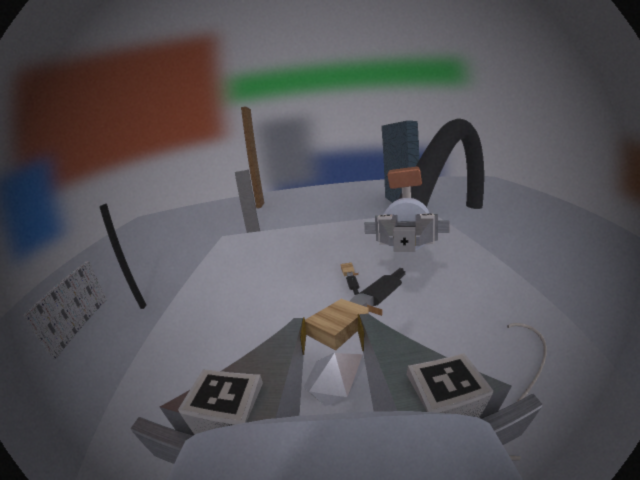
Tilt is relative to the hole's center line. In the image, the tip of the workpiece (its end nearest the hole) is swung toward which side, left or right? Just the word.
right

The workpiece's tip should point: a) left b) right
a

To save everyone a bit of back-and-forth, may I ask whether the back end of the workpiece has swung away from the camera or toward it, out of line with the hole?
Away

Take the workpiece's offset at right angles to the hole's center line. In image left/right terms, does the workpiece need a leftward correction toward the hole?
Yes

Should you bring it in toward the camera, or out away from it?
In toward the camera
